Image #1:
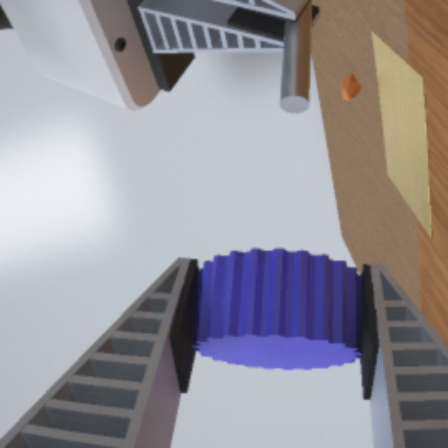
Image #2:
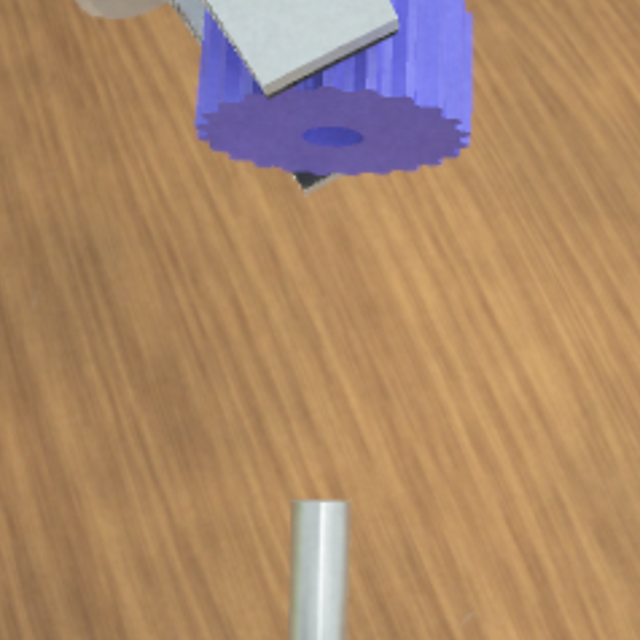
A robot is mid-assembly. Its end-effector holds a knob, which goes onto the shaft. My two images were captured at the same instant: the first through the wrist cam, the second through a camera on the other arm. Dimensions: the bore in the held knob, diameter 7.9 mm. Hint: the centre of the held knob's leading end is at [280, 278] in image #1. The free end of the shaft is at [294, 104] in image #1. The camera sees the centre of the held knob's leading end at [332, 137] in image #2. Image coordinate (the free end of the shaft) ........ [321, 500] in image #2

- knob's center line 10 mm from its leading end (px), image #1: [278, 323]
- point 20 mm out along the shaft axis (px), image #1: [291, 173]
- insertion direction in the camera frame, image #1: [0.03, -0.86, 0.51]
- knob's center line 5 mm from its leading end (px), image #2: [334, 101]
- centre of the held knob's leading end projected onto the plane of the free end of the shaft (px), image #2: [321, 501]
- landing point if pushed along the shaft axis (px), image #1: [289, 105]
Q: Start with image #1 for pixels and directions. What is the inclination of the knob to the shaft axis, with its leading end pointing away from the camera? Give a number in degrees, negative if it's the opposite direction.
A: -1
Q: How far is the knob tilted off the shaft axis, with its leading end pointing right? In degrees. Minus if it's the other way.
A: 0
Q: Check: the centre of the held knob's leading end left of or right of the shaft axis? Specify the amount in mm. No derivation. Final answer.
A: 1 mm left
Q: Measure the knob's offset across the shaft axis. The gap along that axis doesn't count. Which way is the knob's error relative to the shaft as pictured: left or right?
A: Left
